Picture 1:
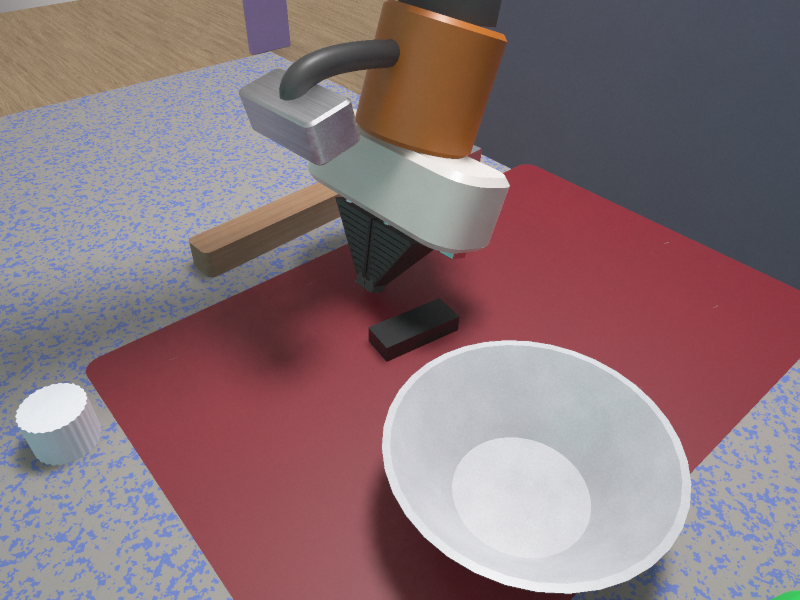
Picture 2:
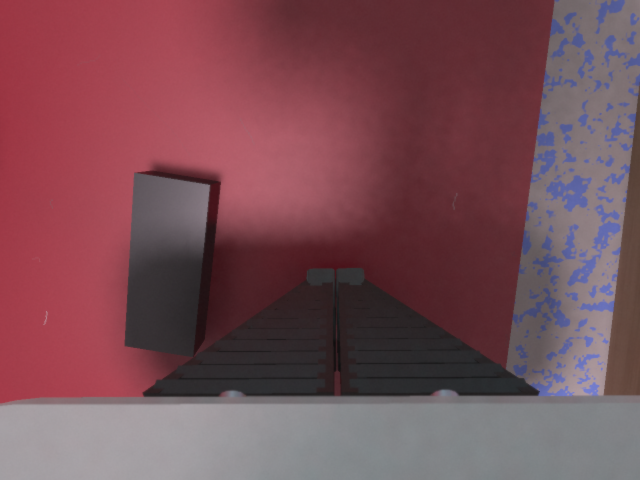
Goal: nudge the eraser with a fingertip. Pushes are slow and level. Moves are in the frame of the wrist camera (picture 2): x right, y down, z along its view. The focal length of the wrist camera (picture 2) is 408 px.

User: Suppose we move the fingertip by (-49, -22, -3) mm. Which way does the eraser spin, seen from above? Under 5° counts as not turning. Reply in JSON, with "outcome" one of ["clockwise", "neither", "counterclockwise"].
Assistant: {"outcome": "counterclockwise"}

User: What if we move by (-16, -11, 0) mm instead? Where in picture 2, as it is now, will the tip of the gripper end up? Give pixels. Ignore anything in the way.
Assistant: (283, 247)

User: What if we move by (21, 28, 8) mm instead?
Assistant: (401, 370)
